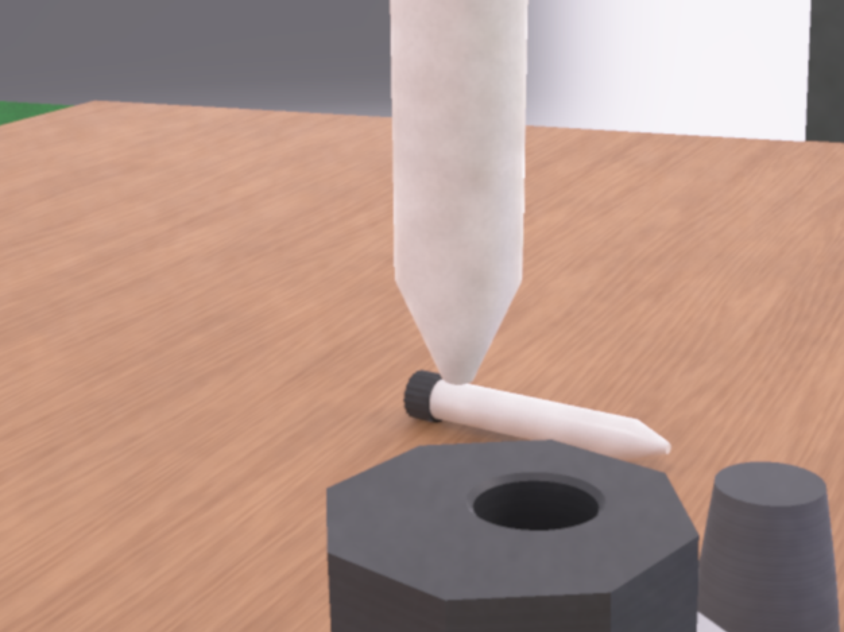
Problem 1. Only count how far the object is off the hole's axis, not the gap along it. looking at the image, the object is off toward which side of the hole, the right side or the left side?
the left side

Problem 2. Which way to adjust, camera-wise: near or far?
Far.

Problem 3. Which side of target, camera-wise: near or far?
Near.

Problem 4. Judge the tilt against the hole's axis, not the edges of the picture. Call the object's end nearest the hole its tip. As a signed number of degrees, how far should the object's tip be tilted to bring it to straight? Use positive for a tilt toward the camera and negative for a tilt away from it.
+7°

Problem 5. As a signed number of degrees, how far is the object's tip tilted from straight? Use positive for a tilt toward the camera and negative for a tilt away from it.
-7°

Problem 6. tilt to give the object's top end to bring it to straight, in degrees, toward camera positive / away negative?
-7°
